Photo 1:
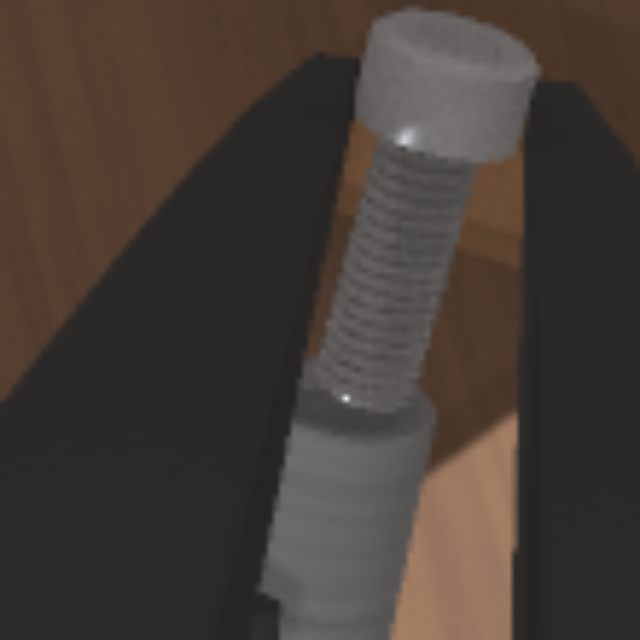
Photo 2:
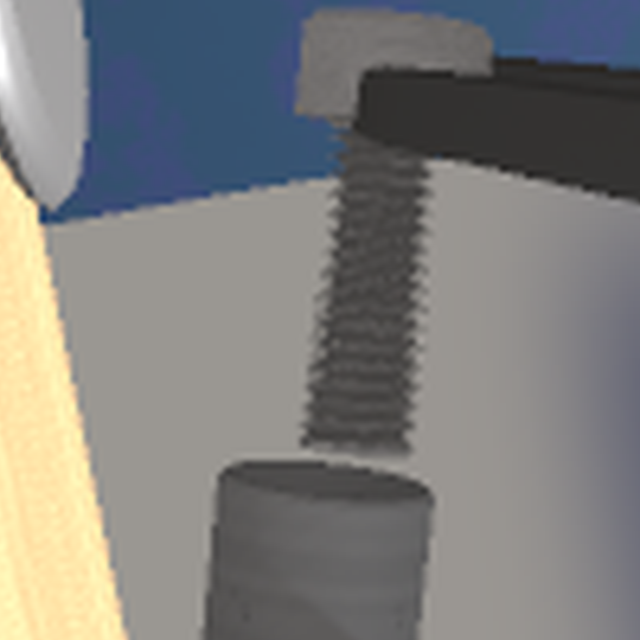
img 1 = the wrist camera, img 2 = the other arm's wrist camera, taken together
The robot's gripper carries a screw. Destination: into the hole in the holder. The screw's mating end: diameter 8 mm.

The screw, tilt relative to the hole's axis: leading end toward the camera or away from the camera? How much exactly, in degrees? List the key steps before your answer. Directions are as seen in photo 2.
If it were straight, the screw would be seen about 81° from end-on
It's seen about 85° from end-on
Its tail end leans 85 - 81 = 4° away from the camera, so its leading end points toward the camera
=> toward, 4°

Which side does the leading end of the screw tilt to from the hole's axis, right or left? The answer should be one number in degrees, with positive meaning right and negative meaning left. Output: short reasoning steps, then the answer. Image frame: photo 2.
Leading end at (354, 450)
20 mm back along its center line: (386, 150)
If it were straight, that would be at (387, 150)
The difference has a component of 0.9 px left
At about 15.29 px/mm, that's 0.9 / 15.29 = 0.1 mm
Its tail end leans asin(0.1 / 20) = 0° that way
=> 0

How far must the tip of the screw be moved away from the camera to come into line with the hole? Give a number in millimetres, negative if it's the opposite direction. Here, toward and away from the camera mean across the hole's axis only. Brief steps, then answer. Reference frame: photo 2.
Photo 2: leading end at (354, 450), hole at (326, 479)
Photo 1: leading end at (363, 386), hole at (345, 396)
Let g be the gap along the axis, d the offset away from photo 2's camera, and s the offset to the right in photo 2
s ≈ 1.6 mm
In photo 2 it looks 2.1 mm out along the axis: 0.98 g + 0.18 d = 2.1
In photo 1 it looks 1.2 mm across the axis (right is positive): 1.0 d - 0.01 s = 1.2
Solving: g = 1.9 mm, d = 1.2 mm
=> -1.2
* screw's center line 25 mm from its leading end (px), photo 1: (445, 85)
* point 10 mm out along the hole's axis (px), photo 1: (367, 280)
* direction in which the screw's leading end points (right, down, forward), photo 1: [-0.26, 0.92, 0.28]
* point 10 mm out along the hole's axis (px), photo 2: (342, 330)
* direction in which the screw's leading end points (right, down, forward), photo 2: [-0.10, 0.98, 0.17]
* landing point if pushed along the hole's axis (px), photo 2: (351, 479)
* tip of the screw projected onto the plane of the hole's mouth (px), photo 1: (359, 408)
